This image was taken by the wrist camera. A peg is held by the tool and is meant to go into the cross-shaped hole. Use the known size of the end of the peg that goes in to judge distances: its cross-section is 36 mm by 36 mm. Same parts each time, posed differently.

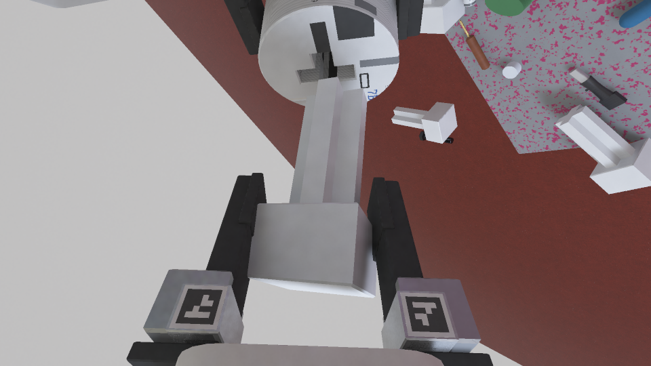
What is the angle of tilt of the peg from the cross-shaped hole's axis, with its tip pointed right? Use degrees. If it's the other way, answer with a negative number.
4
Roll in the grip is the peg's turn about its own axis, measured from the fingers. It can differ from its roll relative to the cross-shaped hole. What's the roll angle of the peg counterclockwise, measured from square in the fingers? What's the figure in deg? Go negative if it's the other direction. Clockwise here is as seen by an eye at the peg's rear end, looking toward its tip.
21
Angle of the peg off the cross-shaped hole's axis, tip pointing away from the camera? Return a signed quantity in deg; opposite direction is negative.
2
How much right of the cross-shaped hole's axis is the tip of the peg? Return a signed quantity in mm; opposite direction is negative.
7.2
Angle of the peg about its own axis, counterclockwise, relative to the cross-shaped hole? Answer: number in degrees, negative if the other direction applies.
9
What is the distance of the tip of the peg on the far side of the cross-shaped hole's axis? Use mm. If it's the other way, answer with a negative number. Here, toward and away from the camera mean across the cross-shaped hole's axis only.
1.0
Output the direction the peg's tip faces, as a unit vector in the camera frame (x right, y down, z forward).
[0.12, -0.92, 0.38]
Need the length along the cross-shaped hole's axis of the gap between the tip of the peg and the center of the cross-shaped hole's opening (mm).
17.1 mm

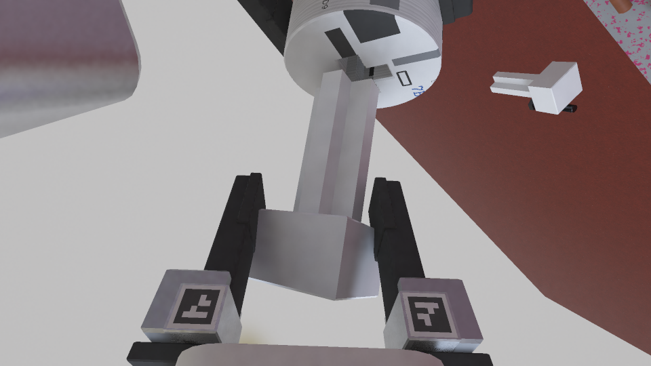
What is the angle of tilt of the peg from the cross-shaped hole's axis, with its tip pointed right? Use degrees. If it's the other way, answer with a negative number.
2
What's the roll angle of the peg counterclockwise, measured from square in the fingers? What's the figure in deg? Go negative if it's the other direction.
31
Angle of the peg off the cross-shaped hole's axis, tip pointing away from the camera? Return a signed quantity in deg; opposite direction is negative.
-1
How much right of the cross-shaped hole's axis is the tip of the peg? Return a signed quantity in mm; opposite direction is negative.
-6.6
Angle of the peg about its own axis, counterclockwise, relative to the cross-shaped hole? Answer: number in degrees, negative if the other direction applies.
1
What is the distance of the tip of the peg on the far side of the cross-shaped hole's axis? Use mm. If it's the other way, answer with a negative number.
2.7
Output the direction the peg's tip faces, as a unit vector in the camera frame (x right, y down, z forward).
[0.16, -0.96, 0.21]
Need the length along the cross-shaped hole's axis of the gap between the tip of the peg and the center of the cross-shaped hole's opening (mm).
6.5 mm

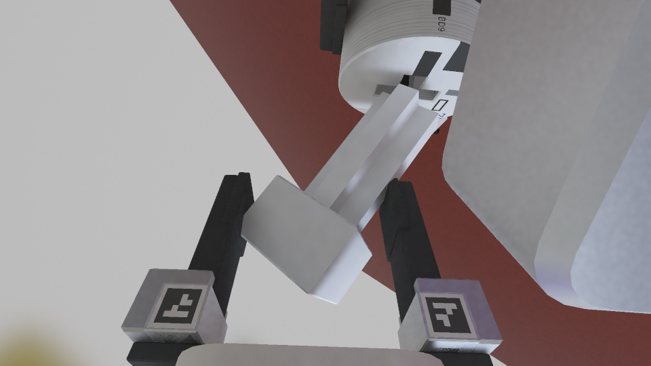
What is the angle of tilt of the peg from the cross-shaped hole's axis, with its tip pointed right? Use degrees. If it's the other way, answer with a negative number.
30
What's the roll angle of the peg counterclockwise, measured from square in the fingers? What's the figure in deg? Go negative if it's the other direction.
22
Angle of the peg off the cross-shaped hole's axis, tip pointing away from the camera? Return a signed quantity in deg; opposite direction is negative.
8
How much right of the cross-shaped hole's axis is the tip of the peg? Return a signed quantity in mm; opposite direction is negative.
2.7
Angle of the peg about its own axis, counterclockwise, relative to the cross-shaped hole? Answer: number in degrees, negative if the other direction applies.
21
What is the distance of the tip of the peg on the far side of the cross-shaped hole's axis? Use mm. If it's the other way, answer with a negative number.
-3.6
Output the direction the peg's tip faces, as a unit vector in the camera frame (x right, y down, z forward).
[0.60, -0.78, 0.18]
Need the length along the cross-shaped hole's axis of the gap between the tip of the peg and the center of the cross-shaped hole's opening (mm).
11.5 mm
